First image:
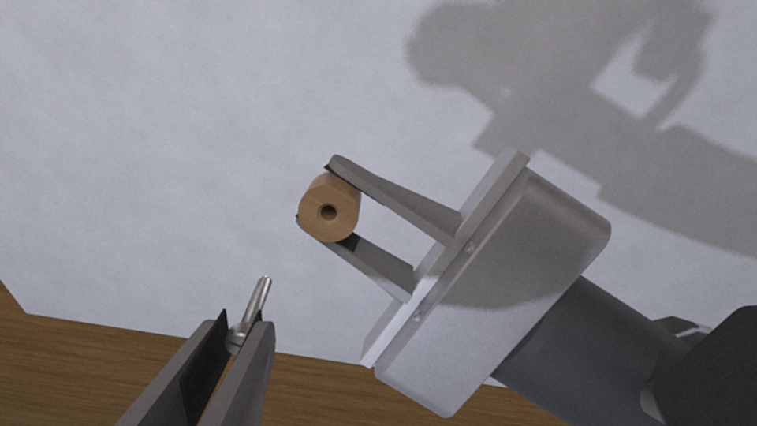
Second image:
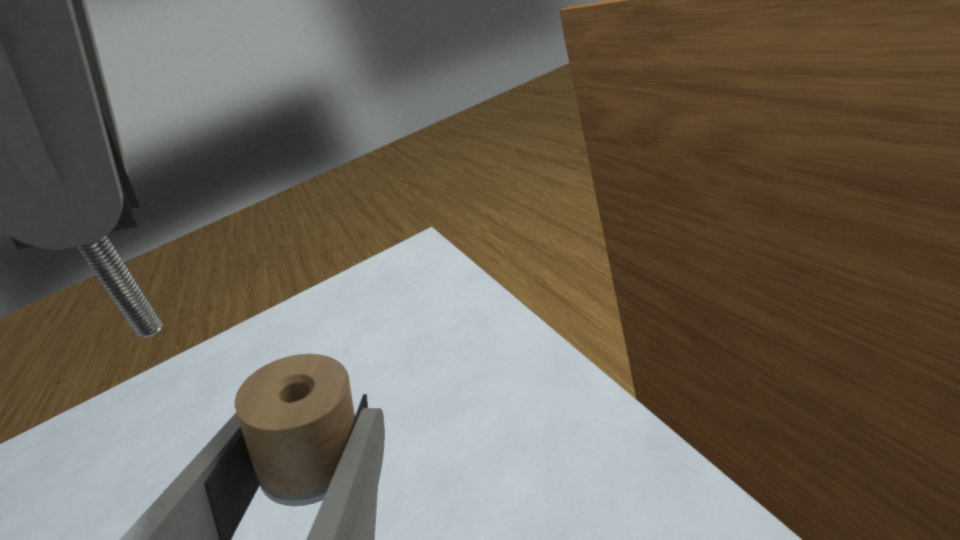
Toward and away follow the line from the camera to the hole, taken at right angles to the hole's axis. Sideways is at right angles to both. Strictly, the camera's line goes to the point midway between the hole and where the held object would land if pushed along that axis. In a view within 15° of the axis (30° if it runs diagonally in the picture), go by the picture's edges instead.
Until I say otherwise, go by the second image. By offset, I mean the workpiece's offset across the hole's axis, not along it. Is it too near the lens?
No
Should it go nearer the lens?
Yes
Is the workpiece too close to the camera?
No.
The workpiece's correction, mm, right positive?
21.4 mm
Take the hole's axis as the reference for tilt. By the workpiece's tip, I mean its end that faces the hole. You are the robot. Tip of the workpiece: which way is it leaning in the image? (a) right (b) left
a
